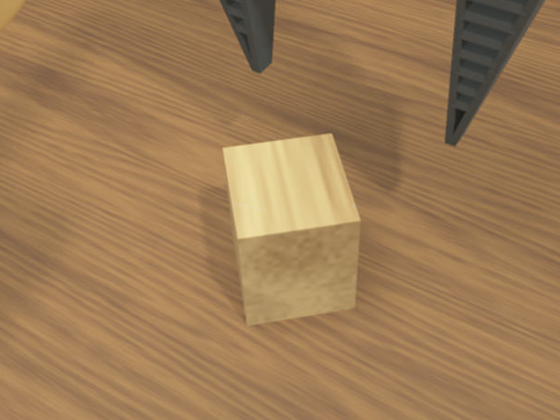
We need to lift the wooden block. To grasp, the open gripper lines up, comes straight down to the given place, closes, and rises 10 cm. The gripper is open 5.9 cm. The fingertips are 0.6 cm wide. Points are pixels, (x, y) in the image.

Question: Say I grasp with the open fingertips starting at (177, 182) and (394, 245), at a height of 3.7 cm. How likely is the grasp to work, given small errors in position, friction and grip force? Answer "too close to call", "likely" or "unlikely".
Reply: unlikely
